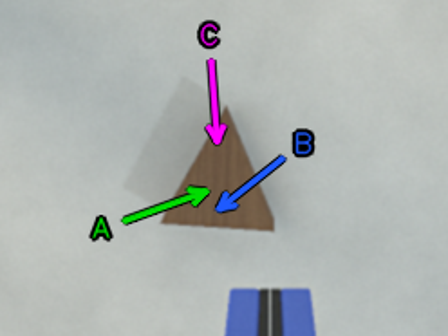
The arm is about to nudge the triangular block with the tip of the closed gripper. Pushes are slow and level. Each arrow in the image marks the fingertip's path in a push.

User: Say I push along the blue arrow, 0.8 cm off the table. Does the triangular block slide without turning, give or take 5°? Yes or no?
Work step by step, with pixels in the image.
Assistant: The push goes from [282, 158] to [219, 208].
In the image, it goes mostly left.
The center of mass is at [220, 185].
The push's line passes below the center of mass.
Pushing left, below the center of mass, turns it clockwise.
Answer: No
